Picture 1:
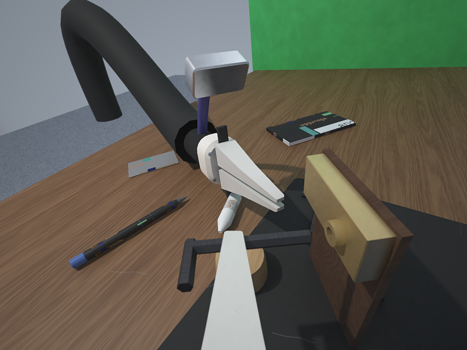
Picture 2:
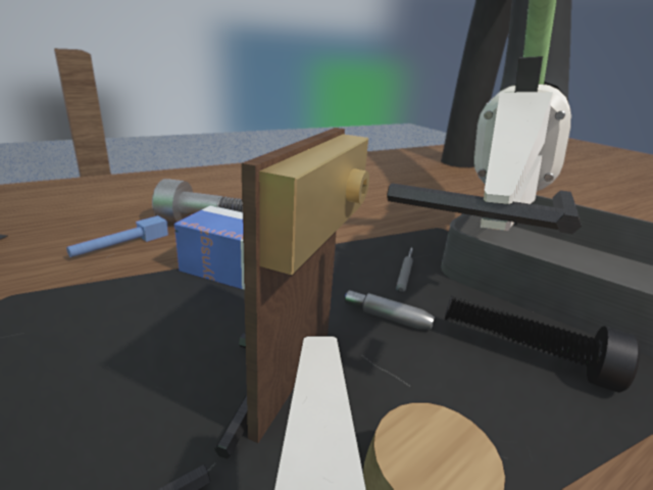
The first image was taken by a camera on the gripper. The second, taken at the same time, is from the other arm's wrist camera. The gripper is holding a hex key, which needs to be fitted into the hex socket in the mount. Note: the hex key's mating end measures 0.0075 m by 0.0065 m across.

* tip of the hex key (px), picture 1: (310, 236)
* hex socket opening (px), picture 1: (329, 233)
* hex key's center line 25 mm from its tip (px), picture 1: (262, 241)
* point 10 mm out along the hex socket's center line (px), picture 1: (310, 236)
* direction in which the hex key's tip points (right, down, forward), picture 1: [1.00, -0.10, 0.00]
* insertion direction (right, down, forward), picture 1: [0.99, -0.14, 0.01]
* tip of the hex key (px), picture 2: (388, 192)
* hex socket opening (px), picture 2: (364, 187)
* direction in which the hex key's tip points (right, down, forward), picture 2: [-0.91, -0.20, 0.37]
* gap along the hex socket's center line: 10.4 mm
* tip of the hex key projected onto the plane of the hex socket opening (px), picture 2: (364, 187)
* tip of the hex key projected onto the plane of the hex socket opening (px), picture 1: (329, 233)
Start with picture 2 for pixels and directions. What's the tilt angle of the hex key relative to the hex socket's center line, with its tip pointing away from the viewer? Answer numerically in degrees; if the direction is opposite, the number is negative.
2
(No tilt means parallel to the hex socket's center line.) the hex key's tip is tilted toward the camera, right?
no
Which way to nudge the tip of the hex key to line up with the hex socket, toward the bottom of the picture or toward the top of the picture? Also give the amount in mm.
0.0 mm
